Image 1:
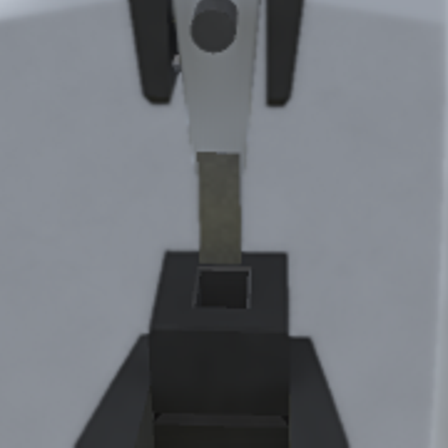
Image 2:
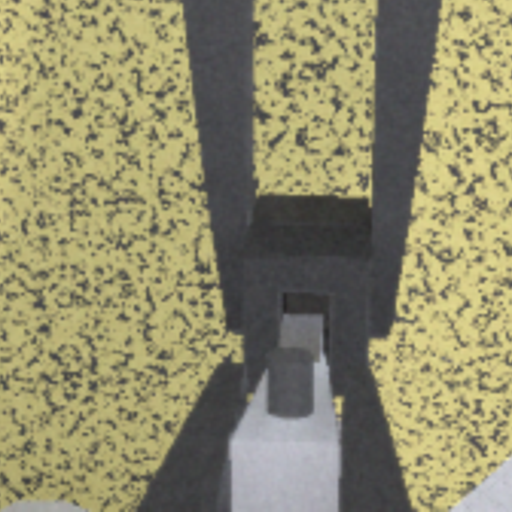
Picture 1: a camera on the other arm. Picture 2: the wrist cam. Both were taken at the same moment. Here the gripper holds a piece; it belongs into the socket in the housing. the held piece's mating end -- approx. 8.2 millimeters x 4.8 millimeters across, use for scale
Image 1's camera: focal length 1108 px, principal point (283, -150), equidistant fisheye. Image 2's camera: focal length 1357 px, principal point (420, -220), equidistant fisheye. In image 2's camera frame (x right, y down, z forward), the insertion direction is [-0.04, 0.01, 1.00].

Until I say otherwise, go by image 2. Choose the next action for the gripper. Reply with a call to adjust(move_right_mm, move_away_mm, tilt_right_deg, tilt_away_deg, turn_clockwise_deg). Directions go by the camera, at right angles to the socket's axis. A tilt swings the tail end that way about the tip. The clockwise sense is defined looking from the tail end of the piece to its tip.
adjust(0.0, 0.0, 0, 0, 0)
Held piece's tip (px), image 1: (222, 248)
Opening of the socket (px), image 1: (222, 286)
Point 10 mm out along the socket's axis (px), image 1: (221, 212)
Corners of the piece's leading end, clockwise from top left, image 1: (204, 233), (242, 234), (240, 264), (200, 264)
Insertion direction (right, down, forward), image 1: [-0.01, 0.99, 0.13]
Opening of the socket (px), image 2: (305, 328)
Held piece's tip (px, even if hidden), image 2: (303, 344)
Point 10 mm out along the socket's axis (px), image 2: (301, 360)
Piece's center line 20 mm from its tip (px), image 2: (295, 416)
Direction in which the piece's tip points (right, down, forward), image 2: [-0.04, 0.01, 1.00]
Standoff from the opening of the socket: 5 mm
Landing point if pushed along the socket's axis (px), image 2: (305, 328)
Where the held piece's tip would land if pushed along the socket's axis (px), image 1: (222, 286)
